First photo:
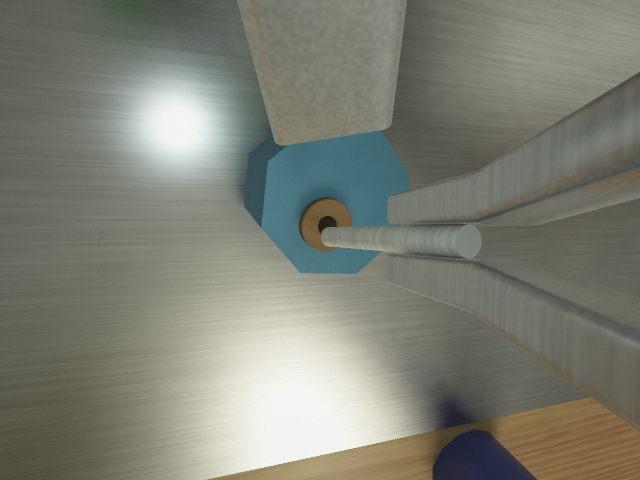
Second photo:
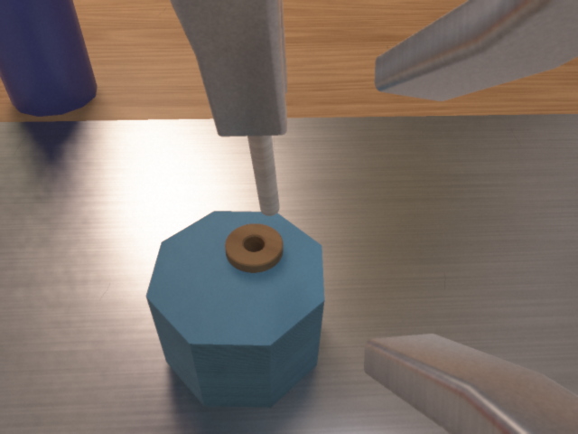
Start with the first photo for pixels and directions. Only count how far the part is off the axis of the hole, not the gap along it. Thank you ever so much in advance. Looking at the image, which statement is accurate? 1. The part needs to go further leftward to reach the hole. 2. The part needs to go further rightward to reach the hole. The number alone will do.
2
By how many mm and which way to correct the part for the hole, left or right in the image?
5.6 mm right
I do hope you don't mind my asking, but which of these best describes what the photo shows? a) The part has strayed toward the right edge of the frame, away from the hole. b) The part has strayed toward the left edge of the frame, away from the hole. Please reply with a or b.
b
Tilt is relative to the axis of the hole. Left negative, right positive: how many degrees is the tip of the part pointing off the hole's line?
-5.3°
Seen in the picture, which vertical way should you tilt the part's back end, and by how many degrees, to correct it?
Down, 13.4°
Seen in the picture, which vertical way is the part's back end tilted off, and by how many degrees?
Up, 13.4°
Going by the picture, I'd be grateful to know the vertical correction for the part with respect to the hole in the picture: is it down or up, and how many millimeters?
Down, 0.9 mm
